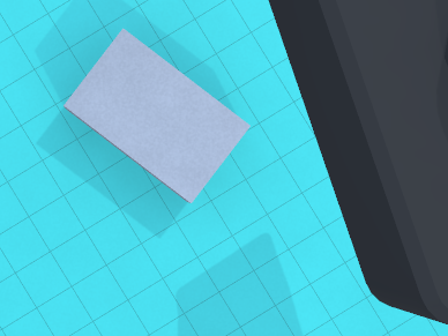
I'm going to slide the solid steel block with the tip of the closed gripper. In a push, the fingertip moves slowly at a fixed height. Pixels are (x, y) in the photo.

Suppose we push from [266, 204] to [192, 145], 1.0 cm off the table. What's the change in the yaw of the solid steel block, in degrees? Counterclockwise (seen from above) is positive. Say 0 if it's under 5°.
0
